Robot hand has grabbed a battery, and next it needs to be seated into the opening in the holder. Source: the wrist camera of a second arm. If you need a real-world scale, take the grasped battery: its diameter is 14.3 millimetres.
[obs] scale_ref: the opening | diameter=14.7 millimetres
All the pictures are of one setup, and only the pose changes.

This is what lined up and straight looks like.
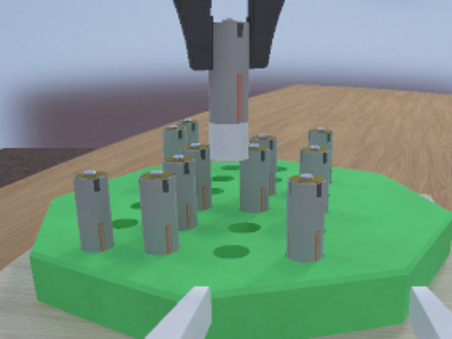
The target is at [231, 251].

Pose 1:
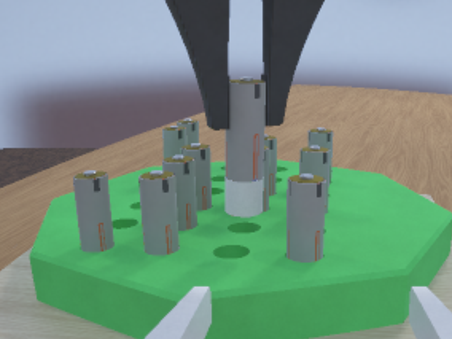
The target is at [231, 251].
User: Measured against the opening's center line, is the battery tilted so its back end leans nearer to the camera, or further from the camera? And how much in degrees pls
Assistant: nearer, 2 degrees

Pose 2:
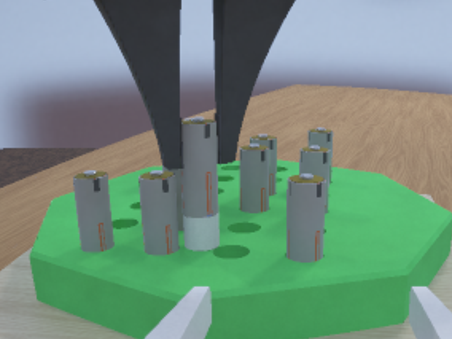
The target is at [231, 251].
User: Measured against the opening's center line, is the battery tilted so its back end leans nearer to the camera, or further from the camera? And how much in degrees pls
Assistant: 0 degrees

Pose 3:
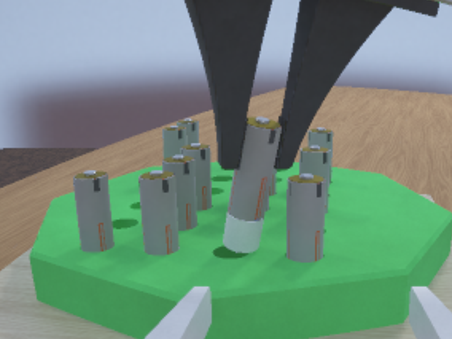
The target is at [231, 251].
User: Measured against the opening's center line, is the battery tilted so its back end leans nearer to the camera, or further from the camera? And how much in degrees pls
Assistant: nearer, 8 degrees

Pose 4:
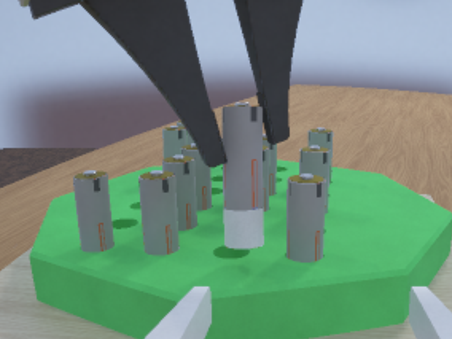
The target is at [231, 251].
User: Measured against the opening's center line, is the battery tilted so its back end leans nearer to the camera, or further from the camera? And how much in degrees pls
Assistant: further, 9 degrees

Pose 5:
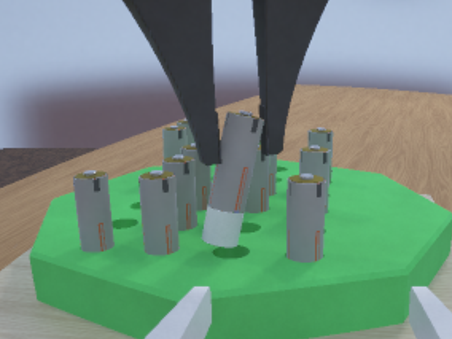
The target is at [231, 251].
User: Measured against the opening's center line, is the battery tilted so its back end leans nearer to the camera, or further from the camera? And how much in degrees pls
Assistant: further, 5 degrees

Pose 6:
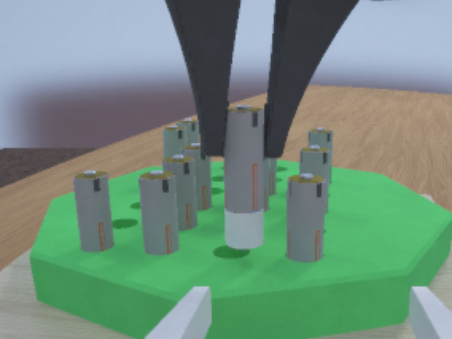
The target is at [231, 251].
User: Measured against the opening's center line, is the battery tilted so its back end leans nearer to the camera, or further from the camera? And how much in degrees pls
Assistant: 0 degrees

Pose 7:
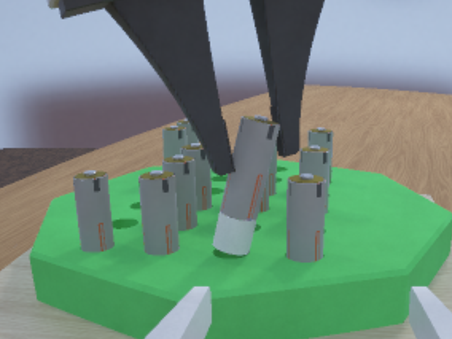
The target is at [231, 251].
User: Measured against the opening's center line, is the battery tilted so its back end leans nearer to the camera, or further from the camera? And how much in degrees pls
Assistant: further, 1 degree
